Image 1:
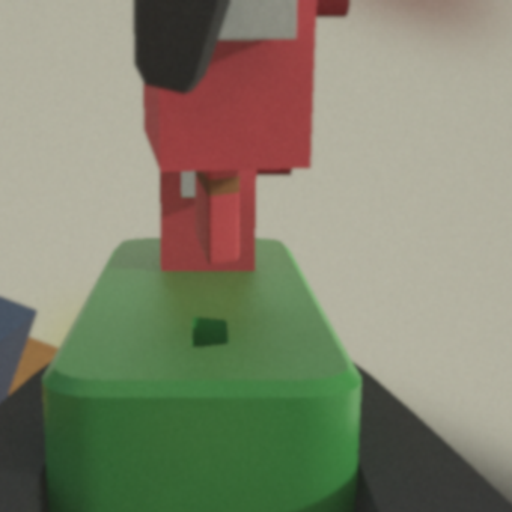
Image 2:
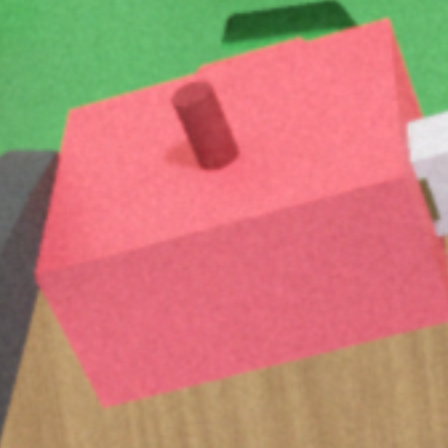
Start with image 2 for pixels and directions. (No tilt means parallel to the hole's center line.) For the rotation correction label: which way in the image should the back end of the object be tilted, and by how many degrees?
Left, 5°

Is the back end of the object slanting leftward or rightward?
It slants rightward.

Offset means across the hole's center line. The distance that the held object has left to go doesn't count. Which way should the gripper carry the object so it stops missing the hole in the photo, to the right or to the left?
It should carry it to the right.

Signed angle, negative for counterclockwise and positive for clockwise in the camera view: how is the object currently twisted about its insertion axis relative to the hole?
-6°

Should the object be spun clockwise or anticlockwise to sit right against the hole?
clockwise

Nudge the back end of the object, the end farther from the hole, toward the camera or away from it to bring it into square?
Away from it

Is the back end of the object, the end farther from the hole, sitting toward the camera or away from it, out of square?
Toward the camera

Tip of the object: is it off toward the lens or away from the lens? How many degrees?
Away from the lens, 2°
